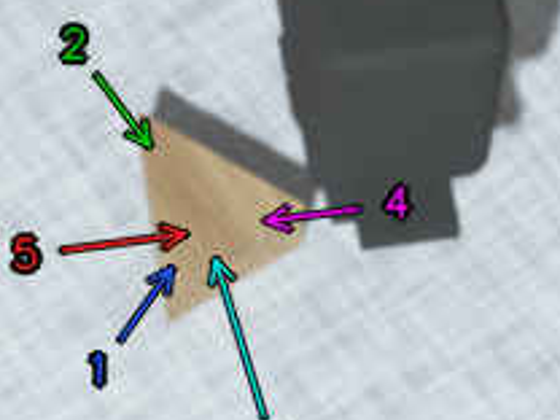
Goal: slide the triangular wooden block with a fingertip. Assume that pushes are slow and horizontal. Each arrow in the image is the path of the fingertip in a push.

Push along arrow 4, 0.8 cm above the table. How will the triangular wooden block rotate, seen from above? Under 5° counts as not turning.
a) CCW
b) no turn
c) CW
c
